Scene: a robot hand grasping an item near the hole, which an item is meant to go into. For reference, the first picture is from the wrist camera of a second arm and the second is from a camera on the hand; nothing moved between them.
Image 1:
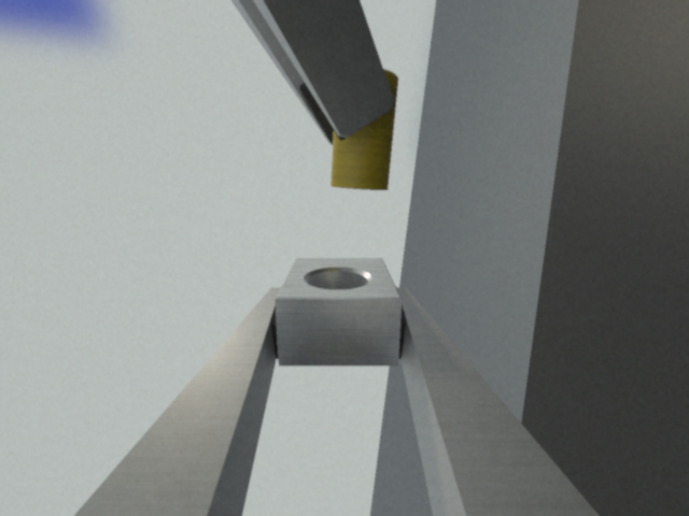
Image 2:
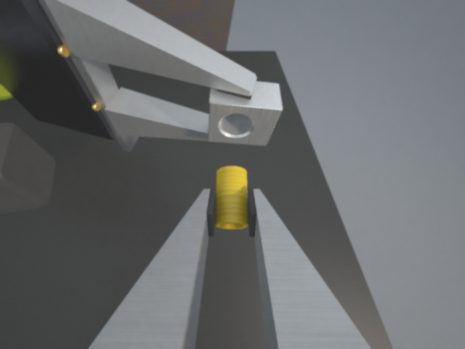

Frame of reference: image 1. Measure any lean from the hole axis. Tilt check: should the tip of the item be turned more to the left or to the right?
right
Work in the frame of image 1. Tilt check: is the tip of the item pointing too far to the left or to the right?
left
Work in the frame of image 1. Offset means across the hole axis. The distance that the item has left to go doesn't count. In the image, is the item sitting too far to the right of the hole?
Yes
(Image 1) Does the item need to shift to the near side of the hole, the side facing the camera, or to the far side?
far
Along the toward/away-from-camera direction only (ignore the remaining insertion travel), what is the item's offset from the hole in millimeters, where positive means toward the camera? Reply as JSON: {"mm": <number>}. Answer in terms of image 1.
{"mm": 1.5}
